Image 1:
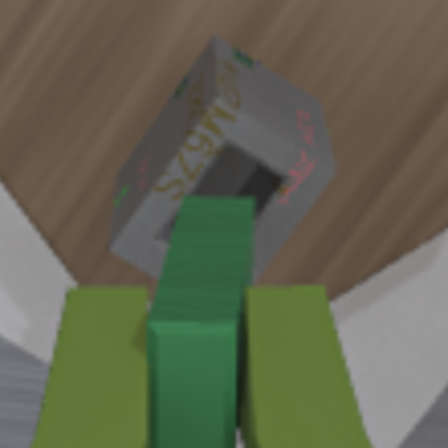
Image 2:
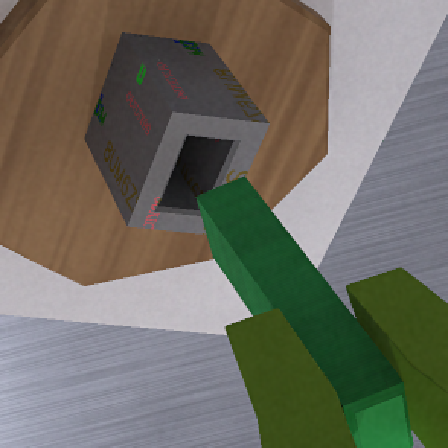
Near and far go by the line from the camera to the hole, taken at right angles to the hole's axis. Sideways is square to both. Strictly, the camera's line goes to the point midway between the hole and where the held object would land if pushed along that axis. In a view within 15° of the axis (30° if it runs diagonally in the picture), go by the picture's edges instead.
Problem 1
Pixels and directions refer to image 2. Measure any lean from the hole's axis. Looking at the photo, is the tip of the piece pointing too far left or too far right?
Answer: It's pointing too far left.
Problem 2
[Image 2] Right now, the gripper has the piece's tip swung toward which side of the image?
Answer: Left
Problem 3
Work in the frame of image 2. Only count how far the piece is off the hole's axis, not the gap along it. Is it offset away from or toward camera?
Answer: Toward
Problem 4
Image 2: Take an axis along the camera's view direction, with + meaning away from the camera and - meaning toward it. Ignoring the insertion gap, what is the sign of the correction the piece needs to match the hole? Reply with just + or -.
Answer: +
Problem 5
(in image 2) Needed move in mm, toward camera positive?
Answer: -0.7 mm
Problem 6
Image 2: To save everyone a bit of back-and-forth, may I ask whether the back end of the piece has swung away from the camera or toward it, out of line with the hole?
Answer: Away
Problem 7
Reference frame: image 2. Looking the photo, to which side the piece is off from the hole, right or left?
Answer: Right
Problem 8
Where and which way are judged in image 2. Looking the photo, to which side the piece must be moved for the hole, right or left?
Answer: Left
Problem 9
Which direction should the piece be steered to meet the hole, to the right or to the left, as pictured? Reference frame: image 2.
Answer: It should be steered to the left.
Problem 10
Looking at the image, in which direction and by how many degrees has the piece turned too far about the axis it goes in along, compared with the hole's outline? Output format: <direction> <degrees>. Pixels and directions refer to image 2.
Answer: counterclockwise 33.3
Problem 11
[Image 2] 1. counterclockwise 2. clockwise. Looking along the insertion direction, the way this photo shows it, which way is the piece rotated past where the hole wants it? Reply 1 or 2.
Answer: 1
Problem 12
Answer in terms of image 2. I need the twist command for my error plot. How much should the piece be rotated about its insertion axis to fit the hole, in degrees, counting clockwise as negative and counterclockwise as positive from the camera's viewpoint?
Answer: -33.3°
